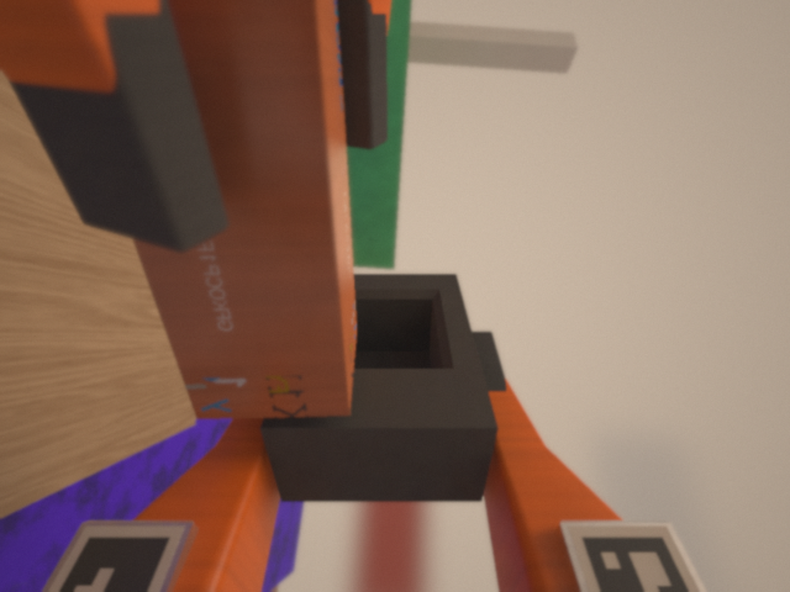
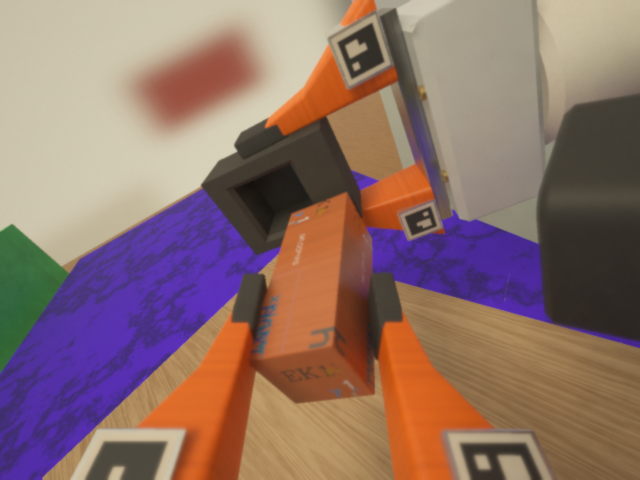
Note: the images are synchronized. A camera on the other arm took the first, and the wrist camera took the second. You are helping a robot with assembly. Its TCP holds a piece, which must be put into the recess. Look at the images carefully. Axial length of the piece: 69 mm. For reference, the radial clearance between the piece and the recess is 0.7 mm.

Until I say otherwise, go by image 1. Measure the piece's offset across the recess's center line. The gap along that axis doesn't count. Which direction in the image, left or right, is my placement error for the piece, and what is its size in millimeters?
Left, 21 mm

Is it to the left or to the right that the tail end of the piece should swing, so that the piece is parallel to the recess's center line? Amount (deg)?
Left, 1°

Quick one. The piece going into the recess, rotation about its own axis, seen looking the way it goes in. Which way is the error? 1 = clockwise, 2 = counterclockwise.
2

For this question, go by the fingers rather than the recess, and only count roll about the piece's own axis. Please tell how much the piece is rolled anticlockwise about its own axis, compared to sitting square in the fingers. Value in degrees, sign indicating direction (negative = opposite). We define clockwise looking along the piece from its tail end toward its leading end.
27

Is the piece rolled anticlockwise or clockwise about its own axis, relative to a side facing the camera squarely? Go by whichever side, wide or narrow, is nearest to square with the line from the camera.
Clockwise

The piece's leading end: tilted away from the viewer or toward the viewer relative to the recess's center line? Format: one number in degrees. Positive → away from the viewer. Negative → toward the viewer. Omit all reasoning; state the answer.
-3

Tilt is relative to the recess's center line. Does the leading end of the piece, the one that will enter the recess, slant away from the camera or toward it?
toward

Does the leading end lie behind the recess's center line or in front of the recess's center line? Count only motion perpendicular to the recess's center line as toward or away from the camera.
In front

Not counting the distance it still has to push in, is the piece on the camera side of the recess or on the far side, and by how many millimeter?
On the camera side, 14 mm.
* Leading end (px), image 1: (289, 369)
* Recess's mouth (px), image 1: (381, 323)
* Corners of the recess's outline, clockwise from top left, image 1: (332, 293), (432, 293), (443, 362), (314, 362)
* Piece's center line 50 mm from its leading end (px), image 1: (241, 95)
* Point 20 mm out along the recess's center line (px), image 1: (379, 250)
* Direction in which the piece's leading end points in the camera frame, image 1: [0.00, 0.87, 0.49]
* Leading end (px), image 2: (332, 225)
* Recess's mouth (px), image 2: (277, 205)
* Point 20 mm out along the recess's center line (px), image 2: (268, 233)
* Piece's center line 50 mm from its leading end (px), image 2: (319, 320)
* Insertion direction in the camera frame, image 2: [0.06, -0.63, 0.78]
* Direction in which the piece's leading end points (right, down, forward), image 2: [0.11, -0.64, 0.76]
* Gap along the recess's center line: 2 mm
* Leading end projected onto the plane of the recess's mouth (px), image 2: (332, 223)
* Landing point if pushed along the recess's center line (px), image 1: (290, 375)

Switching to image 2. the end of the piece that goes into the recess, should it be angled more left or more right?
left

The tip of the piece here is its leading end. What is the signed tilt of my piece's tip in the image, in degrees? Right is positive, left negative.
3°
